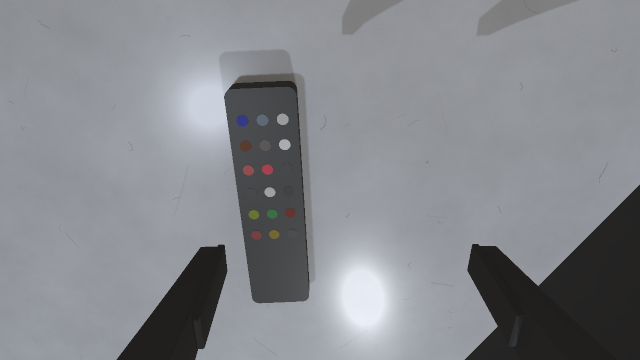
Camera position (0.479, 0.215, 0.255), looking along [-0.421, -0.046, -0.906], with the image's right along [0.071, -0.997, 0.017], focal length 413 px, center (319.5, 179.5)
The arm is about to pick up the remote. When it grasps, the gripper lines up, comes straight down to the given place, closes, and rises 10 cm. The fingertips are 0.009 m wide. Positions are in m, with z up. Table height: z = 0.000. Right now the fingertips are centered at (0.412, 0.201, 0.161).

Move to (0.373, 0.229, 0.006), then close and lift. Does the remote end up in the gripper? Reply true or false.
true

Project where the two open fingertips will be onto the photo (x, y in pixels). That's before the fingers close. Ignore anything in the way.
(230, 164) and (333, 164)

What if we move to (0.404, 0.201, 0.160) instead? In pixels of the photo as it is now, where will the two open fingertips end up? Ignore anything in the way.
(227, 279) and (461, 278)

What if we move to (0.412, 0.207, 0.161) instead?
(205, 256) and (449, 255)
